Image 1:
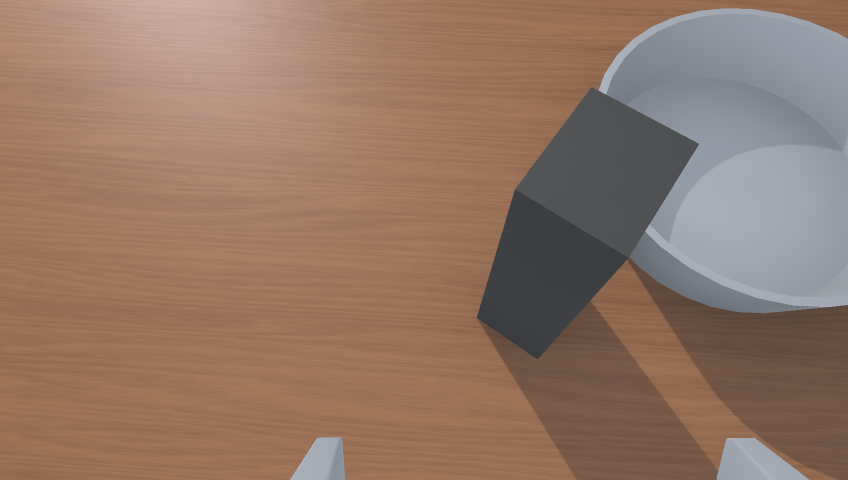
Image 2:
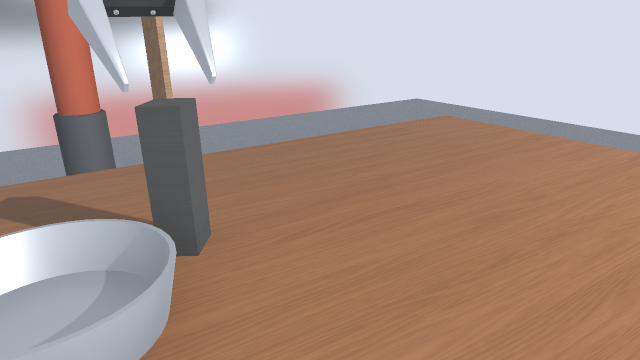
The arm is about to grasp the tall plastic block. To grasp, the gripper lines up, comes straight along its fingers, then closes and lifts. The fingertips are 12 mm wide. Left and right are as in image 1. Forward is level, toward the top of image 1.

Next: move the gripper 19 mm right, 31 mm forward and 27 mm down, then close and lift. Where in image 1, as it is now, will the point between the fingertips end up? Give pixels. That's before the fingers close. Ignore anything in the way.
[580, 333]

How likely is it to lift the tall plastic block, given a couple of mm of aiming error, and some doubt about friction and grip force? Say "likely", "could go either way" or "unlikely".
unlikely

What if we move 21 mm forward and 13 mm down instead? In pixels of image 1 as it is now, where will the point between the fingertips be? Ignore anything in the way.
[514, 359]

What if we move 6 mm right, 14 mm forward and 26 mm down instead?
[534, 399]

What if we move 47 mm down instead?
[500, 465]

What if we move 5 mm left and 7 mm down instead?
[503, 460]

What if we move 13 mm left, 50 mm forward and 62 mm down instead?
[446, 302]

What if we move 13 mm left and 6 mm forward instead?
[460, 423]
